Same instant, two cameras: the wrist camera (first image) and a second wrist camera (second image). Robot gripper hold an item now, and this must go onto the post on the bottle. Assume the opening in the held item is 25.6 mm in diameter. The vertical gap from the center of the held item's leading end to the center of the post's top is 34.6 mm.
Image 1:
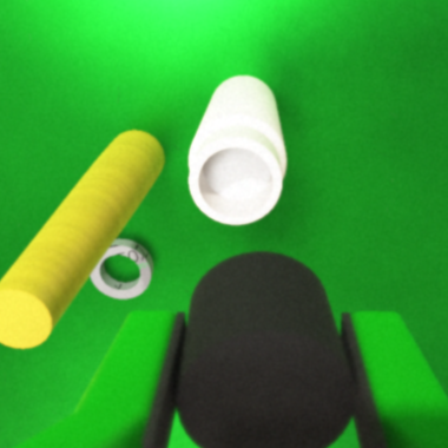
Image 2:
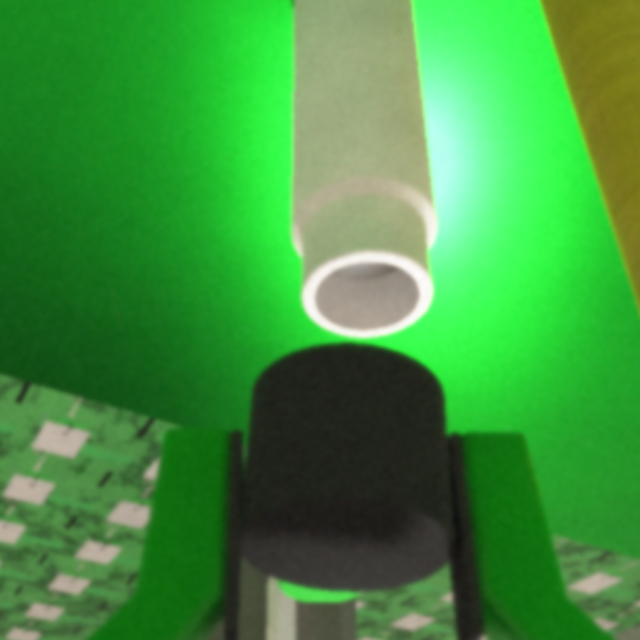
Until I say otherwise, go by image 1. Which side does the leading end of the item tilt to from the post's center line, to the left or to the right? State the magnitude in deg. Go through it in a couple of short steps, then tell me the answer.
Leading end at (259, 311)
20 mm back along its center line: (264, 381)
If it were straight, that would be at (260, 380)
The difference has a component of 4.8 px to the right
At about 5.78 px/mm, that's 4.8 / 5.78 = 0.8 mm
Its rear end leans asin(0.8 / 20) = 2° that way, so its leading end points to the left
=> left, 2 degrees

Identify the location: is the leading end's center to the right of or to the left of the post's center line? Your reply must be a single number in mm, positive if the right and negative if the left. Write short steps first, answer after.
Leading end at (259, 311), post at (235, 183)
Gap along the axis ≈ 34.6 mm
Pushed straight on, it lands at (258, 237)
Its miss has a component of 24.7 px to the right
Scale that way ≈ 3.7 px/mm
Offset = 24.7 / 3.7 = 6.7 mm
=> 6.7

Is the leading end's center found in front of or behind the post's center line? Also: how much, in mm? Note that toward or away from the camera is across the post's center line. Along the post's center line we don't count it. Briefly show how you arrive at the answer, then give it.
Image 1: leading end at (259, 311), post at (235, 183)
Image 2: leading end at (347, 401), post at (367, 297)
Let g be the gap along the axis, d the offset away from image 1's camera, and s the offset to the right in image 1
s ≈ 6.7 mm
In image 1 it looks 26.4 mm out along the axis: 0.35 g + 0.93 d - 0.07 s = 26.4
In image 2 it looks 15.4 mm out along the axis: 0.76 g - 0.64 d - 0.12 s = 15.4
Solving: g = 34.7 mm, d = 15.8 mm
=> behind, 15.8 mm
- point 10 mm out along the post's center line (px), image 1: (234, 197)
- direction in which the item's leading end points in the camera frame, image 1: [-0.03, -0.37, 0.93]
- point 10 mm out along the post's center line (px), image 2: (369, 339)
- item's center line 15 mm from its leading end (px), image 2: (345, 486)
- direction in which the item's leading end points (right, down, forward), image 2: [0.06, -0.83, 0.55]
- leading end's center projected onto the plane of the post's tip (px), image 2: (342, 236)

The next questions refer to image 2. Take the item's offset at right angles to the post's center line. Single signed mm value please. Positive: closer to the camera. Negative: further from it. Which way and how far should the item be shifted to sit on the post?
-16.6

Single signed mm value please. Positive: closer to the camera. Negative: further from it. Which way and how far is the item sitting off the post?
16.6
